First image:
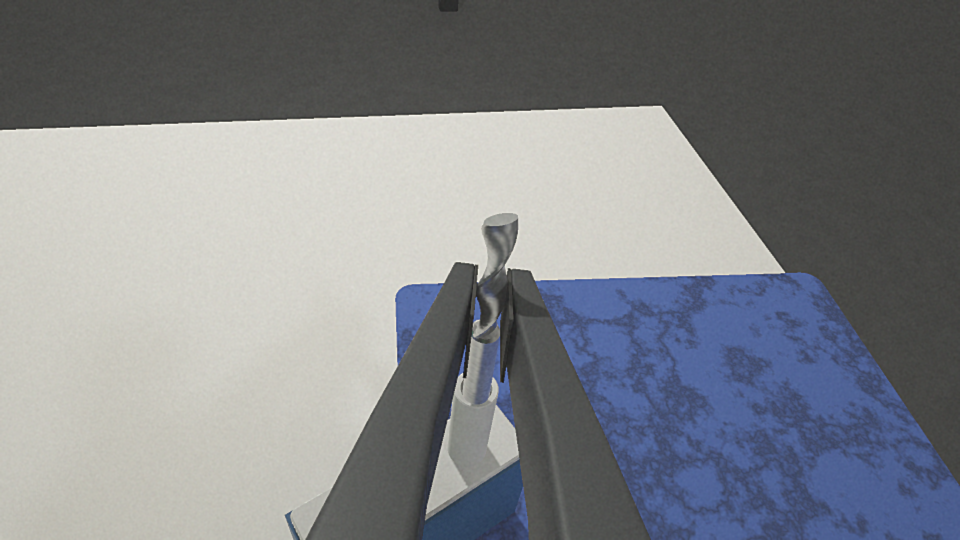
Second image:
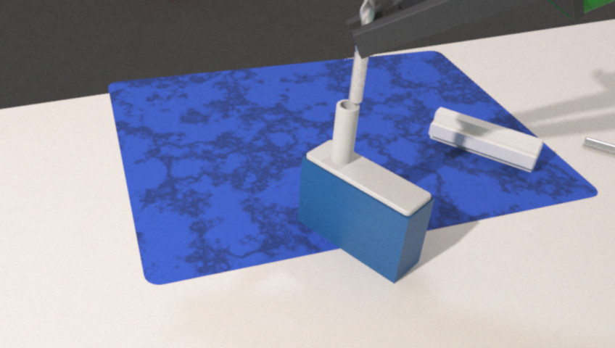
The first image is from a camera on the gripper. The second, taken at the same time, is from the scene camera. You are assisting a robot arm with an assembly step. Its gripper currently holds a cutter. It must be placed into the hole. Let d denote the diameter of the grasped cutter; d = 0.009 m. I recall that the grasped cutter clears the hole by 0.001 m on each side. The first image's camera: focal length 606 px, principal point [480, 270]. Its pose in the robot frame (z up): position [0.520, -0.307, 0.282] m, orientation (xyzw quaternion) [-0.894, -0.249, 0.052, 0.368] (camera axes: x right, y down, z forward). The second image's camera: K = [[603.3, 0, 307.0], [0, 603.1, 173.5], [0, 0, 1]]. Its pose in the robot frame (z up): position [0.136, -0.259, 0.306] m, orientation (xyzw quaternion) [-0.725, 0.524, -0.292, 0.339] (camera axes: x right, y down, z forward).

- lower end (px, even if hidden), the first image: [475, 394]
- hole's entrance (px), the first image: [476, 387]
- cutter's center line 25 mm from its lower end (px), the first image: [482, 349]
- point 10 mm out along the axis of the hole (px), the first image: [479, 371]
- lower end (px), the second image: [355, 100]
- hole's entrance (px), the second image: [348, 105]
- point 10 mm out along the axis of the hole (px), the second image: [349, 91]
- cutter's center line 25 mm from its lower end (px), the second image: [359, 66]
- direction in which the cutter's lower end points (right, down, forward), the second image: [-0.07, 0.79, 0.60]
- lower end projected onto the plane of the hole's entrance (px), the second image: [354, 105]
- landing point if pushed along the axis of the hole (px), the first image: [475, 398]
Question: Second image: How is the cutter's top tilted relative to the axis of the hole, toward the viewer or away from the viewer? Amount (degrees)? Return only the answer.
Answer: 0°
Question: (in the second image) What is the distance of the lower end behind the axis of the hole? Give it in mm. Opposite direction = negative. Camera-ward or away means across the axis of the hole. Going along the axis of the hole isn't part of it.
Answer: 1
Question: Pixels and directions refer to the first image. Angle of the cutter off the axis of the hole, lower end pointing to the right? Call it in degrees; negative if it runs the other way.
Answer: 0
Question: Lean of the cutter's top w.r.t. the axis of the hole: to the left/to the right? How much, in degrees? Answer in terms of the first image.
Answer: 0°
